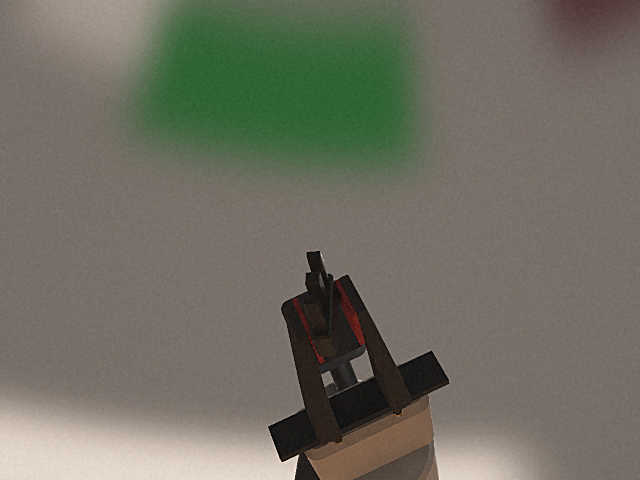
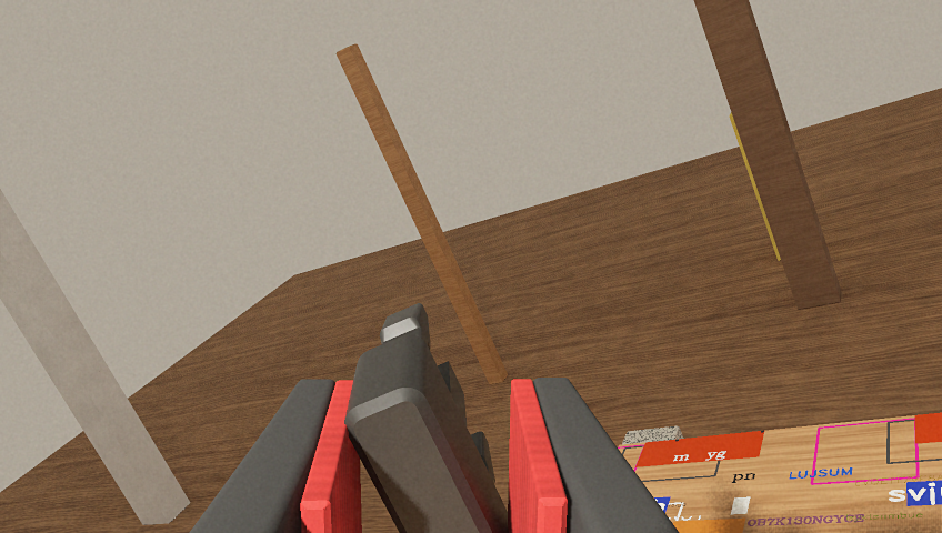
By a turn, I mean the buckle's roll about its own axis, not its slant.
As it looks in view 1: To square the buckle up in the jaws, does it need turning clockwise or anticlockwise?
anticlockwise

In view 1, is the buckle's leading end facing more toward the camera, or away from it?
toward
